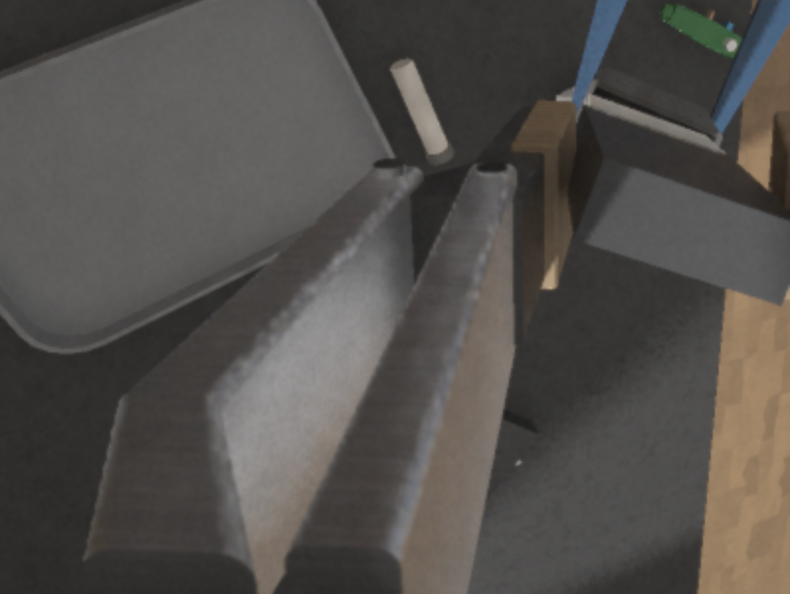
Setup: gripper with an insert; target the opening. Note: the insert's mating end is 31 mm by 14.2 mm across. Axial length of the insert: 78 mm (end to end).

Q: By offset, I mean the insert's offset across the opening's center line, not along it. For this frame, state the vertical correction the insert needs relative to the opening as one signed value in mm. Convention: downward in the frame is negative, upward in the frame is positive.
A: -0.8 mm
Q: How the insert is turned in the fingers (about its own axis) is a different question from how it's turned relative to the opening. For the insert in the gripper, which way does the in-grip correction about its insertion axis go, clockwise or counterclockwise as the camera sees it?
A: counterclockwise
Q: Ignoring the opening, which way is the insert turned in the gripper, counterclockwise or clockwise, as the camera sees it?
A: It's turned clockwise in the gripper.
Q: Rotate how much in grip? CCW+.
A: +19°
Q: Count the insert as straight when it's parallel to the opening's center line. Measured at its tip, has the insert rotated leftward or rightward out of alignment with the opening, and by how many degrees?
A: Leftward, 6°
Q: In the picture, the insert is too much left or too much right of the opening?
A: Too much left
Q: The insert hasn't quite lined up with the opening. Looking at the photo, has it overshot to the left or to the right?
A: It has overshot to the left.
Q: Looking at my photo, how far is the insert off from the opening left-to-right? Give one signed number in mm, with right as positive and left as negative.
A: -1.8 mm
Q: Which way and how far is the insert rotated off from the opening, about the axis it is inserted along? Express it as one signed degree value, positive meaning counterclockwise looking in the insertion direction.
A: +3°
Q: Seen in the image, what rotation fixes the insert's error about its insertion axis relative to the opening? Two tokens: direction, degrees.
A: clockwise 3
